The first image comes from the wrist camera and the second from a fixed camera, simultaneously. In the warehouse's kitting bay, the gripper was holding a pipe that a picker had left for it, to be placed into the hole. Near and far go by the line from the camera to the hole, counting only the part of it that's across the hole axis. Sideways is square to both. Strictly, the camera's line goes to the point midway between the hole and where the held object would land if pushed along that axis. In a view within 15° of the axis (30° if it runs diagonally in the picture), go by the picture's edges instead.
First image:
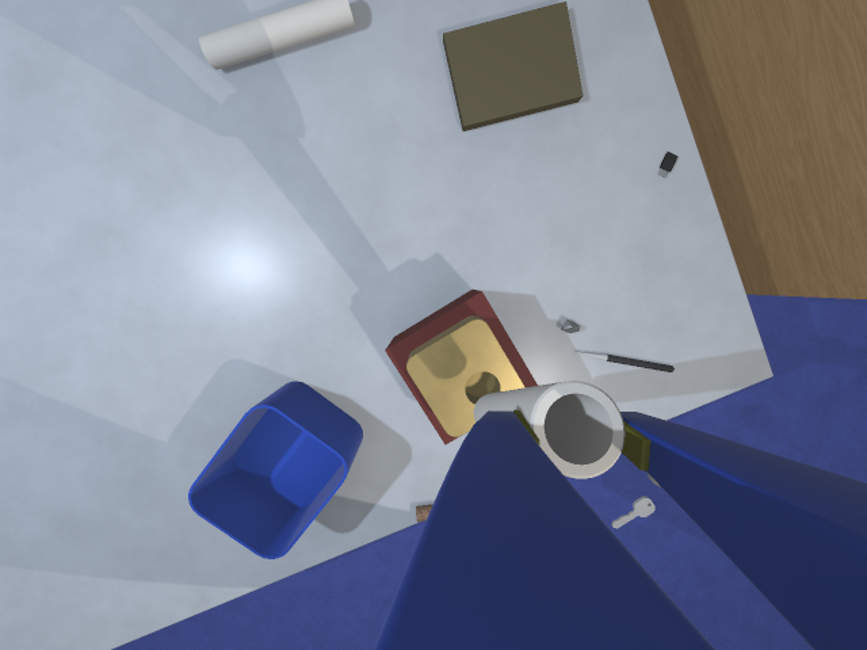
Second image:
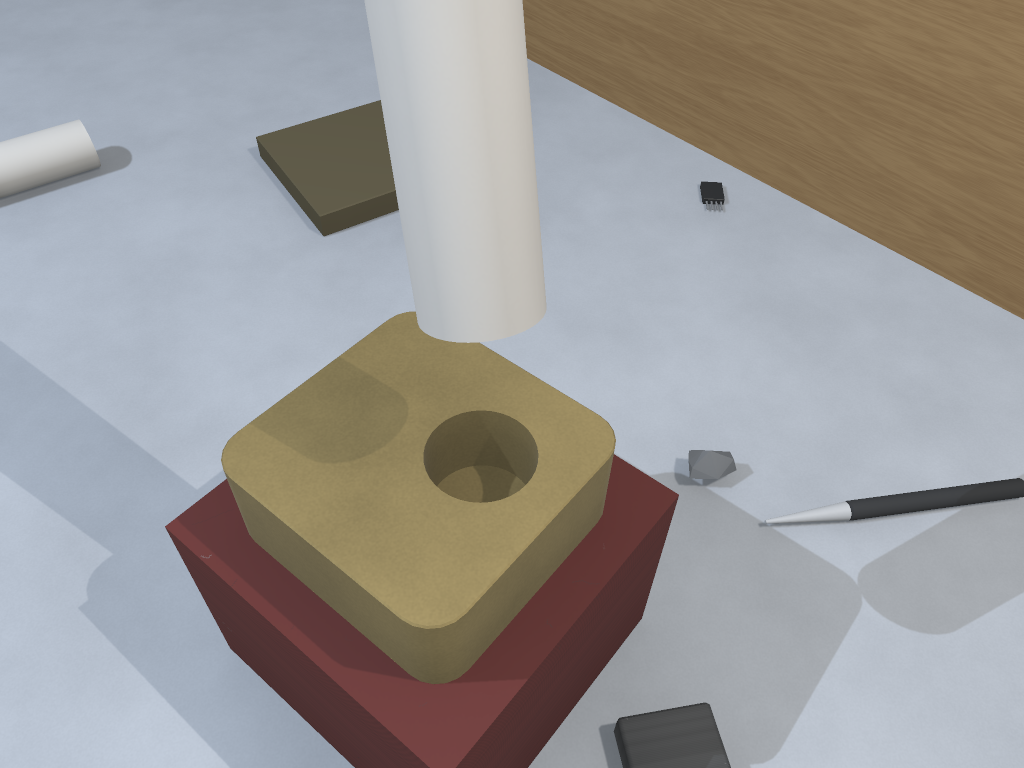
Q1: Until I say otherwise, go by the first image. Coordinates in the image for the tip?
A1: (493, 413)

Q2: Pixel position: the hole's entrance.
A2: (482, 388)

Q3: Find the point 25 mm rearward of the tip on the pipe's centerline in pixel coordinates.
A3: (500, 414)

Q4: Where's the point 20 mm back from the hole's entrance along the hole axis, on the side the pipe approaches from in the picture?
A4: (486, 397)

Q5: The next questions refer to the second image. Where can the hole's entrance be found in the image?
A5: (481, 454)

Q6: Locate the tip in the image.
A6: (481, 312)

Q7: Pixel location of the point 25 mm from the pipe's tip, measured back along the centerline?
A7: (466, 188)

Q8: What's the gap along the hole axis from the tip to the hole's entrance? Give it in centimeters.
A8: 4.82 cm

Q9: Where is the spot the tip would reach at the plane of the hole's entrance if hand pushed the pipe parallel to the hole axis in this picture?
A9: (483, 458)

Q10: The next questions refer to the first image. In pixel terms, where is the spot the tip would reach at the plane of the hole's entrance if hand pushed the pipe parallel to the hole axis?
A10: (482, 390)

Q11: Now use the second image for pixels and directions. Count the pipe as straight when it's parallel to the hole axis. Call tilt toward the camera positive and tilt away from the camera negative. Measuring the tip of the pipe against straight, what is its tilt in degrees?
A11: +18°

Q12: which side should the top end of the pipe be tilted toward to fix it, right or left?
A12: right

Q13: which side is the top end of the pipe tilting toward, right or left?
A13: left

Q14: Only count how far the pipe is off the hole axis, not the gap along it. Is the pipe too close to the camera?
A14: Yes.
